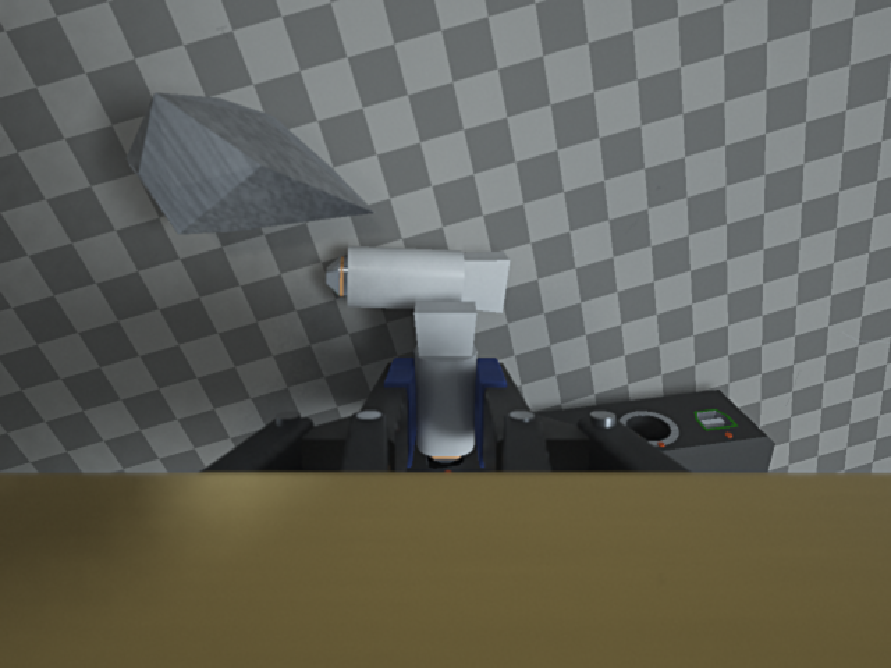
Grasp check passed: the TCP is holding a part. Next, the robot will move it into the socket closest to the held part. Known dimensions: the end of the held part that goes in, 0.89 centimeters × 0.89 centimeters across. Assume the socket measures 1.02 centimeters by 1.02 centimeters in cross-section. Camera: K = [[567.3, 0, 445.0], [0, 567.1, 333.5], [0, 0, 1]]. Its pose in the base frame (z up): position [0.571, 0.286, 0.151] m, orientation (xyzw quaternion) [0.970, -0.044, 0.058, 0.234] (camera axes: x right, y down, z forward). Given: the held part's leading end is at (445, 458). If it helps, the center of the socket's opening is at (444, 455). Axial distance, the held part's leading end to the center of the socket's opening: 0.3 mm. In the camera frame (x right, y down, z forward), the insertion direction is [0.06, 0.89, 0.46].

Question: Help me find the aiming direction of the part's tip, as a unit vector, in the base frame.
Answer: [-0.06, -1.00, 0.00]

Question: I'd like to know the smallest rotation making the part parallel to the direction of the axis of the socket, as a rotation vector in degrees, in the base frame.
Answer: [0, 0, 3]

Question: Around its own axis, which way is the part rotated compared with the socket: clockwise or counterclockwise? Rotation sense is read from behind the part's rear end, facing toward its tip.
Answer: Clockwise

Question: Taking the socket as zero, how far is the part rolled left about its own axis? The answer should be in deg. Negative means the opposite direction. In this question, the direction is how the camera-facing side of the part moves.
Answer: 8

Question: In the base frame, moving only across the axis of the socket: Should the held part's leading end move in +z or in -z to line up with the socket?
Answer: -z

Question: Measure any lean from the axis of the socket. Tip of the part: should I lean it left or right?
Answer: Right.

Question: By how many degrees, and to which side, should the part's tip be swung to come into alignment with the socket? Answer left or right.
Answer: 3 degrees, right

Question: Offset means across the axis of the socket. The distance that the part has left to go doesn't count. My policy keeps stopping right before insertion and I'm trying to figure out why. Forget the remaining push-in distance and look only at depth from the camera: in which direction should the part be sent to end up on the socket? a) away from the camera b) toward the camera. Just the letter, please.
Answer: a

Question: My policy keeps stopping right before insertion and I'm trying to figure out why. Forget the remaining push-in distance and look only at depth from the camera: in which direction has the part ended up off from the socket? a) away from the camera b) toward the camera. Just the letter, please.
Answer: b
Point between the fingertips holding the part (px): (445, 395)
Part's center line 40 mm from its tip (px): (445, 336)
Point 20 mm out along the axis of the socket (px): (439, 398)
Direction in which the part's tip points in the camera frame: [0.00, 0.89, 0.45]
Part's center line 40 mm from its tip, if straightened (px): (436, 337)
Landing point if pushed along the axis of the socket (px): (445, 459)
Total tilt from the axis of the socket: 3°
